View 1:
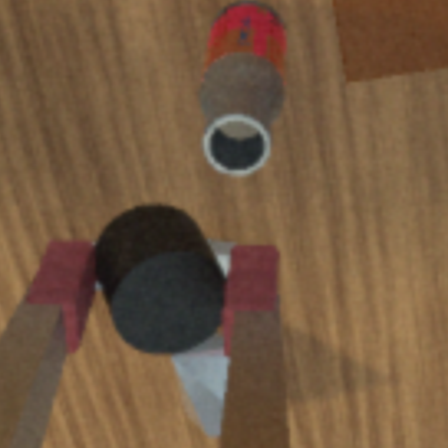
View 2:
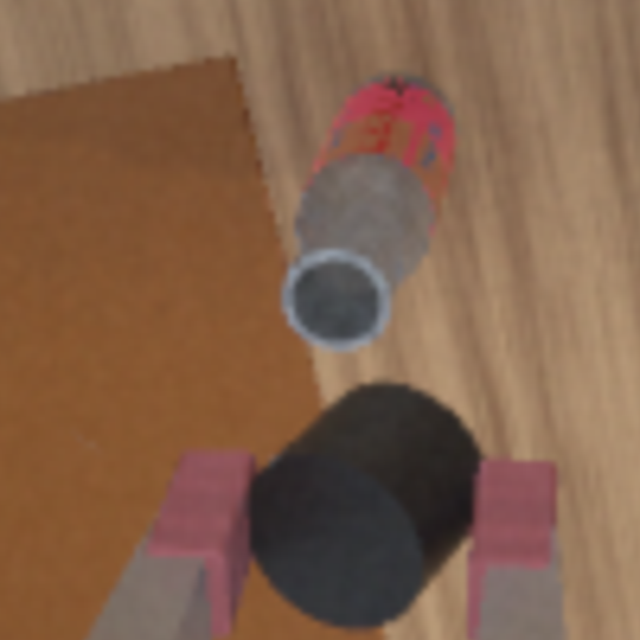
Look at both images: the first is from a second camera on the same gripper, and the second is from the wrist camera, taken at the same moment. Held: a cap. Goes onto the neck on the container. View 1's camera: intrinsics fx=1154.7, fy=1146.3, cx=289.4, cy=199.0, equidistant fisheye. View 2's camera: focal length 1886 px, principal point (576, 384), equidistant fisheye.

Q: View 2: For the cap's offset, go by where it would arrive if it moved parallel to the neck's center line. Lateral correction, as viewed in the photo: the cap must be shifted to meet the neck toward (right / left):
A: Left
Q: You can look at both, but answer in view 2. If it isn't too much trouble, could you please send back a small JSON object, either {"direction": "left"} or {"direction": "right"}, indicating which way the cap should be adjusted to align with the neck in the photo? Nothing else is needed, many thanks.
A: {"direction": "left"}
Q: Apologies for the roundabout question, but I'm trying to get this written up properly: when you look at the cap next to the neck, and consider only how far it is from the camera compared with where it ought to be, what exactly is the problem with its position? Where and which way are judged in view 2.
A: It's too close to the camera
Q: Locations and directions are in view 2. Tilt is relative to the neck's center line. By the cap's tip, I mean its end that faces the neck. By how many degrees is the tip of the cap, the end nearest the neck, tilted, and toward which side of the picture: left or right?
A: 18° to the right
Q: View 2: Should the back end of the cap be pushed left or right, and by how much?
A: Right, 18°
